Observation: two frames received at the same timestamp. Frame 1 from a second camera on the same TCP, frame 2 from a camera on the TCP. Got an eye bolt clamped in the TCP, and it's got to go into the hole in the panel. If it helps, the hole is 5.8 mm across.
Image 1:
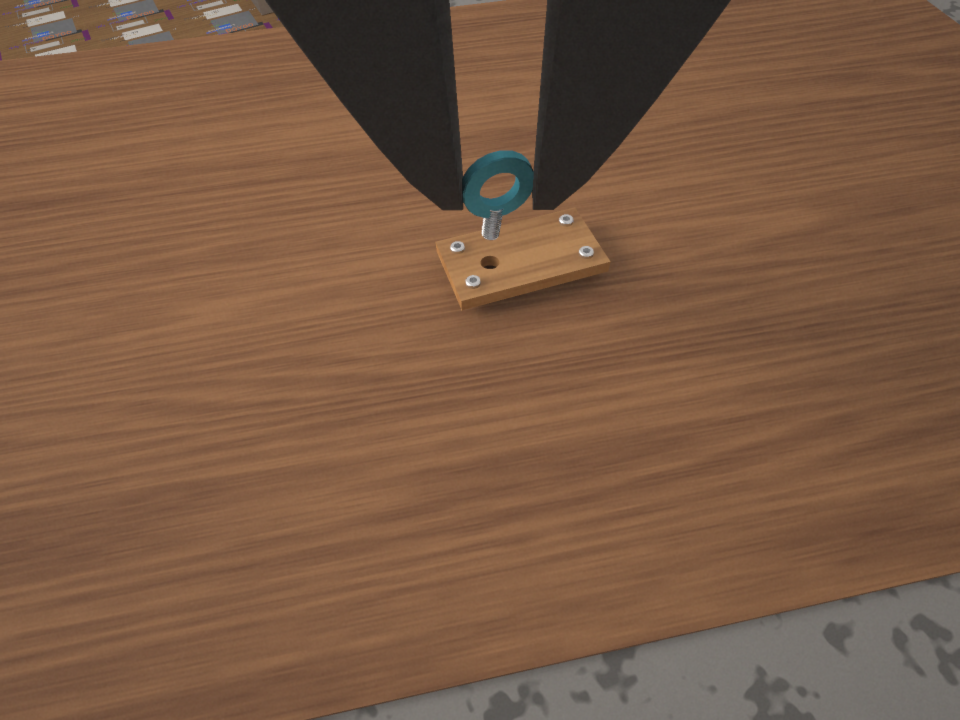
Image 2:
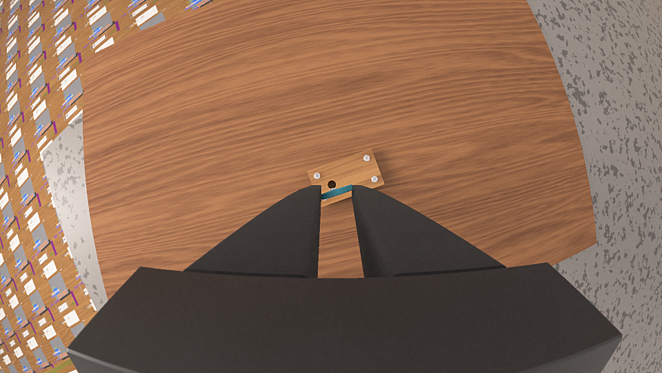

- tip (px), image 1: (490, 234)
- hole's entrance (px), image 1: (489, 262)
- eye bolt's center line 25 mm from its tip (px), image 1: (502, 159)
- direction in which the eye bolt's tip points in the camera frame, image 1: [-0.10, 0.54, 0.83]
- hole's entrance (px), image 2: (331, 184)
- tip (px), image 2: (332, 192)
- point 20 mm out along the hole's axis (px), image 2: (332, 182)
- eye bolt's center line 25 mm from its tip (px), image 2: (338, 191)
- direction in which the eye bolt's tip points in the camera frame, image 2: [-0.12, 0.02, 0.99]
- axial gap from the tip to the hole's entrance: 16.3 mm
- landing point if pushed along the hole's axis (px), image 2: (332, 193)
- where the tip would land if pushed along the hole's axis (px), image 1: (490, 276)
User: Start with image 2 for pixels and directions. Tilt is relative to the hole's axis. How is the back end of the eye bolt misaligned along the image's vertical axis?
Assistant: Tilted down
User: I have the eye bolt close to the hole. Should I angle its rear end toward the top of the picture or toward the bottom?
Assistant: Top
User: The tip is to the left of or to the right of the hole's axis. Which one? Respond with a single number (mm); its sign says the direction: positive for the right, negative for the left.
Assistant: 0.3
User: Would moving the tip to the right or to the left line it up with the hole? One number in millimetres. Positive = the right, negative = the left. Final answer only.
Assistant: -0.3
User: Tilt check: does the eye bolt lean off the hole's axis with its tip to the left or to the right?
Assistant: left
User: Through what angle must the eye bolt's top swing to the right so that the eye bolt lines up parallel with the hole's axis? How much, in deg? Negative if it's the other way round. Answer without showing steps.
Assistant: -7
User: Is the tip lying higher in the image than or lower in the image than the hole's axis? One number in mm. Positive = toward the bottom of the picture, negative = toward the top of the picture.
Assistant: 5.9
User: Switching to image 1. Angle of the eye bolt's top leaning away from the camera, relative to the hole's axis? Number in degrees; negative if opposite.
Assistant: -3
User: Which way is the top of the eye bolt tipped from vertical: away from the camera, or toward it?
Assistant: toward
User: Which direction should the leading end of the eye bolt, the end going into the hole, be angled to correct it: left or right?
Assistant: right
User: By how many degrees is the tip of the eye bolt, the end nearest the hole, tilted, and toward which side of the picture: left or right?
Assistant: 7° to the left
